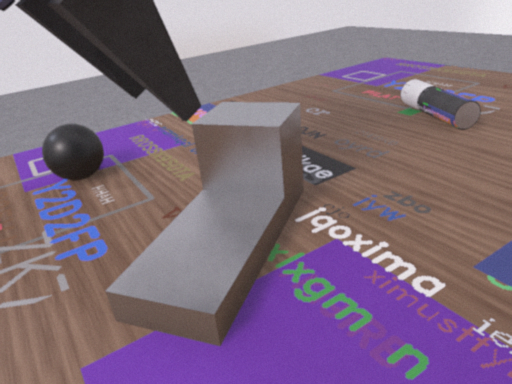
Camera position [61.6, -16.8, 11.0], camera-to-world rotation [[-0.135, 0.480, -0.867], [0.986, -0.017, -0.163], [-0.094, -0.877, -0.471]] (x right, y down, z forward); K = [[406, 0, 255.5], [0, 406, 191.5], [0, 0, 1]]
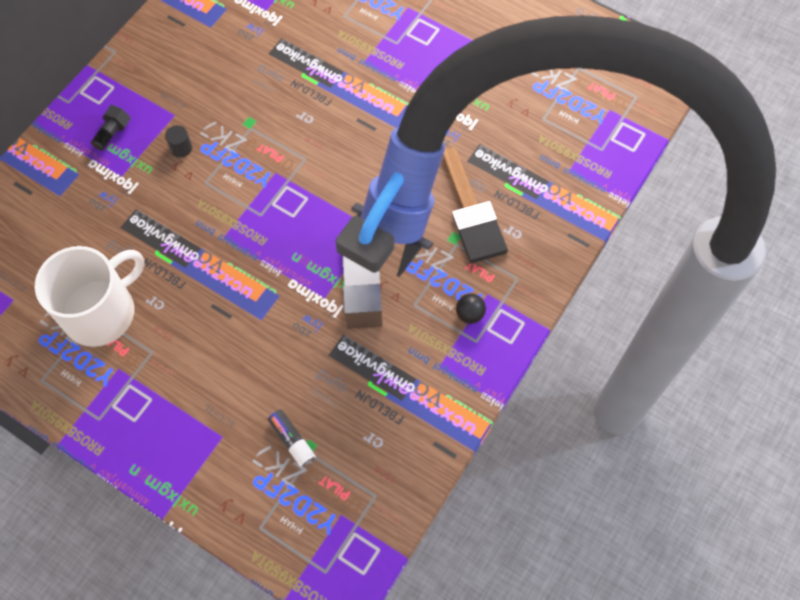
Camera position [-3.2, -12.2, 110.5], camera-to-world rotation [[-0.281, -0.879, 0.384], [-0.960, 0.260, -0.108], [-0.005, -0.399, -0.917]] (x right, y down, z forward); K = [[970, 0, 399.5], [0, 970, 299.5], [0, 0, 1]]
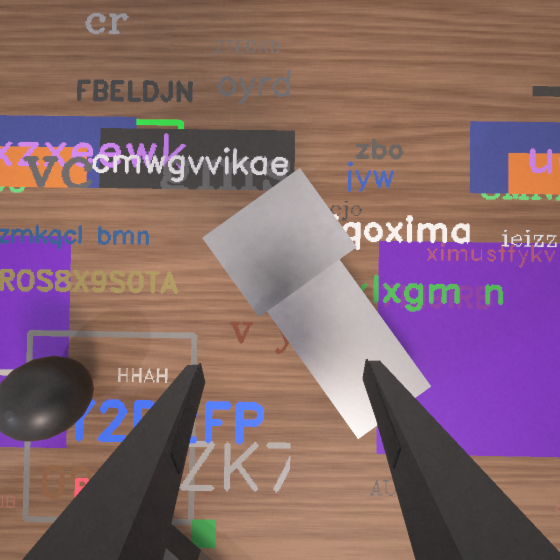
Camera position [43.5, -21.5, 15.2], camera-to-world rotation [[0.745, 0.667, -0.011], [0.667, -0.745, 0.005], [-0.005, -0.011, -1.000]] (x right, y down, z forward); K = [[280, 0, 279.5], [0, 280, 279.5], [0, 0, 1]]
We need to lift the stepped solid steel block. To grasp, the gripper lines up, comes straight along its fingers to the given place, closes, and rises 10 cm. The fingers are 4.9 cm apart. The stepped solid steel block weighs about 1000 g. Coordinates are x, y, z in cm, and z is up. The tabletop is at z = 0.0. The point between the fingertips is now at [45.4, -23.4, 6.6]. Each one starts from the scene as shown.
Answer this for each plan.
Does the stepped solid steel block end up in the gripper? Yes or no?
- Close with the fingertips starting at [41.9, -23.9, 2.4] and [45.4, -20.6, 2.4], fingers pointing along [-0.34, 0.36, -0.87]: No
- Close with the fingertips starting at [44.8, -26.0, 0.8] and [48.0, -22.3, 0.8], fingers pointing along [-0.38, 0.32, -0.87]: No
